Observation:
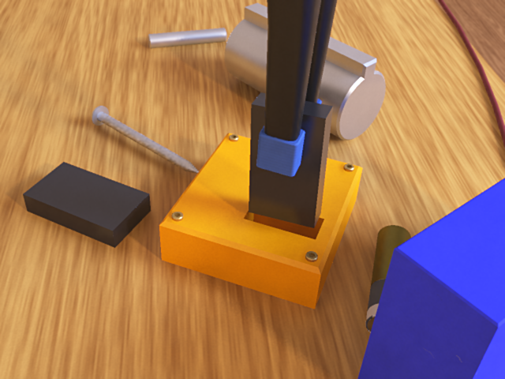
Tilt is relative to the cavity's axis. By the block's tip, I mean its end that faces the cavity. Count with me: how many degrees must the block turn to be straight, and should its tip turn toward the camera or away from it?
4 degrees, away from the camera.

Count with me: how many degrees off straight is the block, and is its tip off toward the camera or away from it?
4 degrees, toward the camera.

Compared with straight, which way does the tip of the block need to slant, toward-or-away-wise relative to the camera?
Away from the camera

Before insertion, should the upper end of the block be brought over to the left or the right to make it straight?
right
